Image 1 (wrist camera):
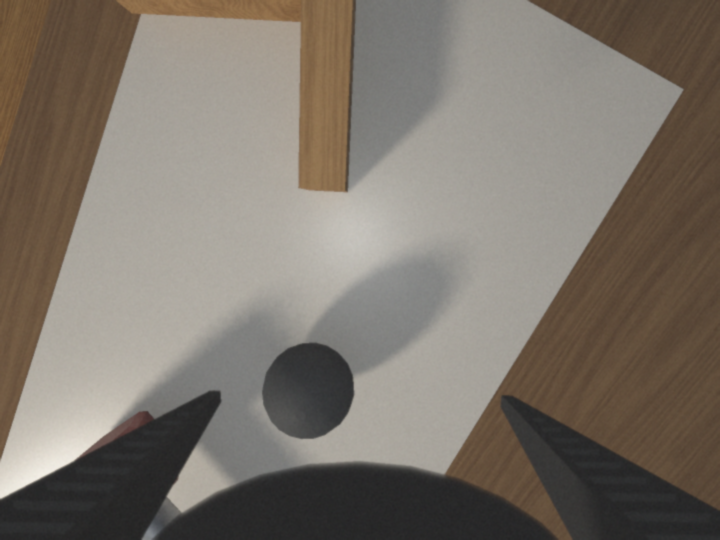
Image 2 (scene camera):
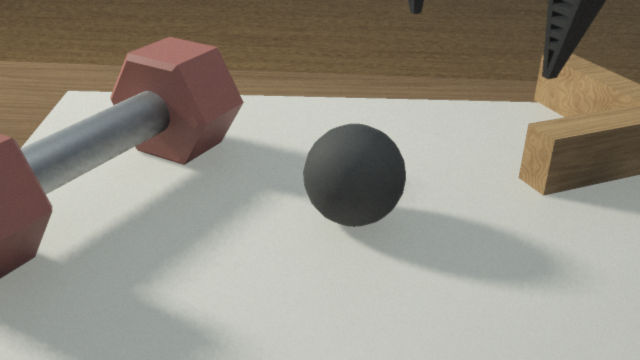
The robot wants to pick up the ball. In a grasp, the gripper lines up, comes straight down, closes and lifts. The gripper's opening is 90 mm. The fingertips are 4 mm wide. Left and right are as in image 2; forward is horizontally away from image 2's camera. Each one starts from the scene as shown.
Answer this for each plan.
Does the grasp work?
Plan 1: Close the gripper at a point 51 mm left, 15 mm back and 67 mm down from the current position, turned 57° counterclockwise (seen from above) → No.
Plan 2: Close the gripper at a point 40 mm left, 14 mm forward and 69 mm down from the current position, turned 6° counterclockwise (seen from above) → Yes.
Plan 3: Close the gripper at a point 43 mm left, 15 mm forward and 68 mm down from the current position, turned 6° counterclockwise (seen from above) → Yes.
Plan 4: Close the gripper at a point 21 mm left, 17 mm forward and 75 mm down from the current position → No.
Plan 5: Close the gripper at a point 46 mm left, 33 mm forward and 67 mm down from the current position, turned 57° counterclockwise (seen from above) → No.
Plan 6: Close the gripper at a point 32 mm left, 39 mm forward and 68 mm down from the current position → No.
